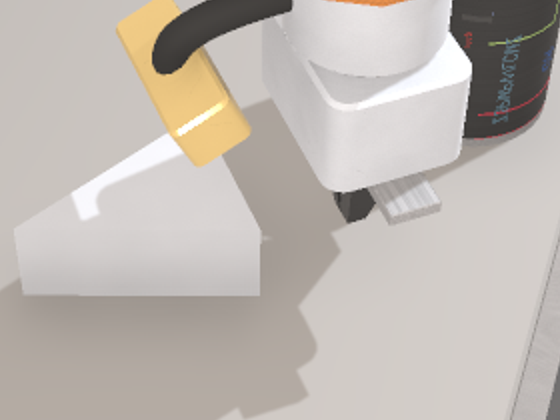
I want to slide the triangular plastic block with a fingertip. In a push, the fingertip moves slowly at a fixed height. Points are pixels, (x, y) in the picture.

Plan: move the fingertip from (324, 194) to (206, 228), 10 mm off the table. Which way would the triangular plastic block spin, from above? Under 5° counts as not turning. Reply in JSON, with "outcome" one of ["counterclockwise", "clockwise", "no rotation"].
{"outcome": "no rotation"}

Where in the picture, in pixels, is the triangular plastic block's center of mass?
(160, 222)
